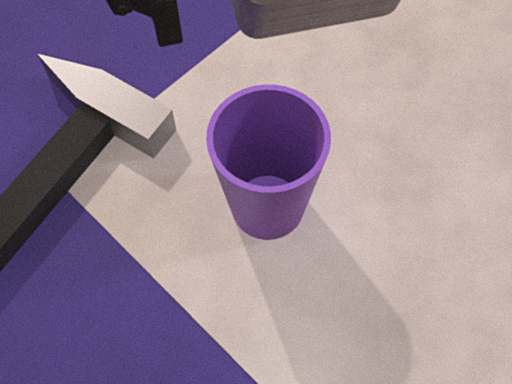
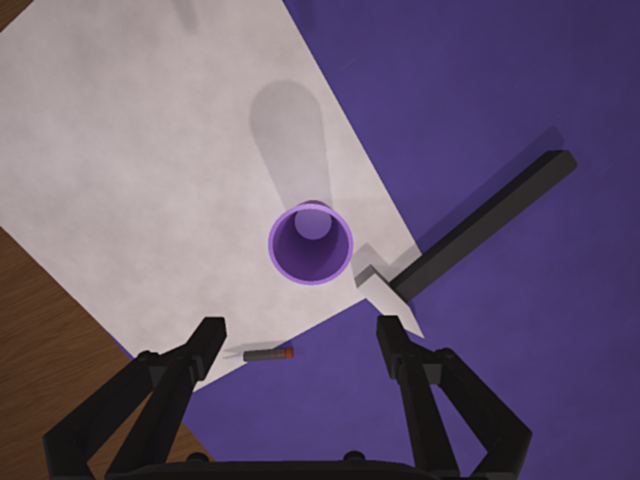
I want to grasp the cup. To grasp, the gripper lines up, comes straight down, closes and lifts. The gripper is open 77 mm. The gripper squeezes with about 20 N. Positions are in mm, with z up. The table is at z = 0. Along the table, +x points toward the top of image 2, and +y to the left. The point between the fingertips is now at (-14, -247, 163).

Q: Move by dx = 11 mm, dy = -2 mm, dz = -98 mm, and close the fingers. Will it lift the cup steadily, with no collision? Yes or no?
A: Yes

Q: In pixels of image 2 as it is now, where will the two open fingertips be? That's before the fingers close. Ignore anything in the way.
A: (265, 246) and (355, 245)

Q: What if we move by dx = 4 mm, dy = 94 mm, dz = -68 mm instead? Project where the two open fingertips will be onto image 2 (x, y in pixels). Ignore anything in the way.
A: (131, 267) and (233, 266)

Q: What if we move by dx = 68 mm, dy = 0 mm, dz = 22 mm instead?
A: (185, 200) and (401, 198)
